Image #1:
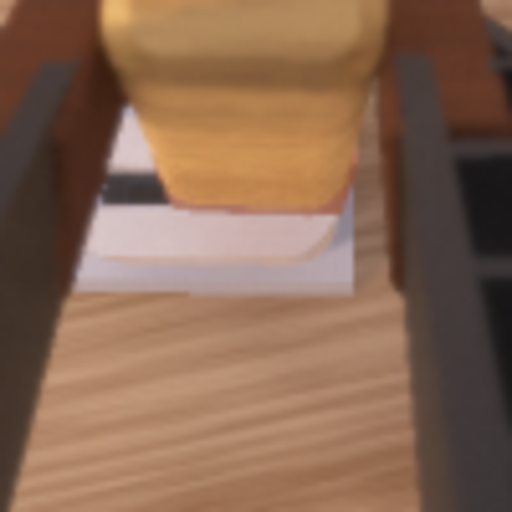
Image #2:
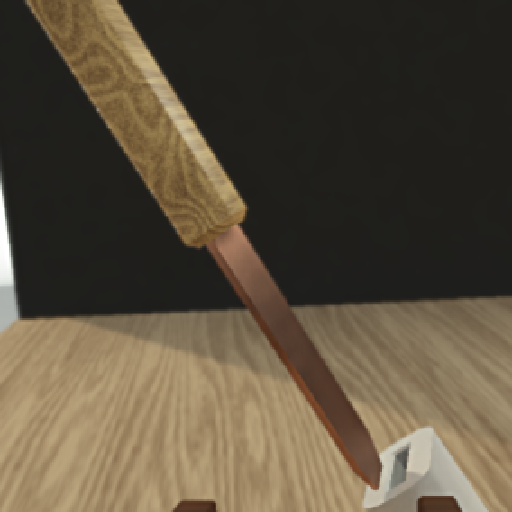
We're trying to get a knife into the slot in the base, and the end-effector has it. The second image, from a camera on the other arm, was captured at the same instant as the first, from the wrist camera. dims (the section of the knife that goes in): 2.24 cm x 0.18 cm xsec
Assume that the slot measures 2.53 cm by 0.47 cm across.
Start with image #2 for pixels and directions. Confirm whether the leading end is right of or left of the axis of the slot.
Left
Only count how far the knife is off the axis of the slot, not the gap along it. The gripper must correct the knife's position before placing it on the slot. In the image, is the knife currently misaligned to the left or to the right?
To the left
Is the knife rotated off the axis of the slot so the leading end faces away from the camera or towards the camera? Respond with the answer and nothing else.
Away
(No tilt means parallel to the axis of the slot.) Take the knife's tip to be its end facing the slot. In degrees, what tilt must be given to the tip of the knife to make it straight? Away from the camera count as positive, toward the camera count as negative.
-3°
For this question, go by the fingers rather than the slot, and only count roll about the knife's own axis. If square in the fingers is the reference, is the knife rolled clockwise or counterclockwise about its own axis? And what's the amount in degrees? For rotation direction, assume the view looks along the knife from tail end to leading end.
Clockwise, 3°
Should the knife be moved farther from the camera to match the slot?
Yes
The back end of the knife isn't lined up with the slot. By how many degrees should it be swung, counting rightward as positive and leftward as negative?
-2°
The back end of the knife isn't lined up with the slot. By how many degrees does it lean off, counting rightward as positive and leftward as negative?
+2°
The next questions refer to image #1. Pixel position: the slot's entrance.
[194, 188]
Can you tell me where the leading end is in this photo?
[258, 211]
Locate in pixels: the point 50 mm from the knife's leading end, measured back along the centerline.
[255, 169]
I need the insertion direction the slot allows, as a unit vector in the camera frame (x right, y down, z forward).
[0.00, 0.23, 0.97]
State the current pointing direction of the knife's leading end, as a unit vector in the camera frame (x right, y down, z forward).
[-0.04, 0.27, 0.96]
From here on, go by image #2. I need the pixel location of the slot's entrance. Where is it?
[398, 466]
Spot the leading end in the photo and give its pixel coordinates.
[379, 478]
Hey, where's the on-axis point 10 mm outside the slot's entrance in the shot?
[375, 434]
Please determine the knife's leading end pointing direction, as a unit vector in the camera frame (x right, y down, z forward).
[0.52, 0.81, 0.27]
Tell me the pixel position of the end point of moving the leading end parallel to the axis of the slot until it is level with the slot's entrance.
[384, 486]
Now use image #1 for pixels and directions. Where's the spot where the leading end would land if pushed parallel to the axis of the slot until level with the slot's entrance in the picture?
[259, 212]
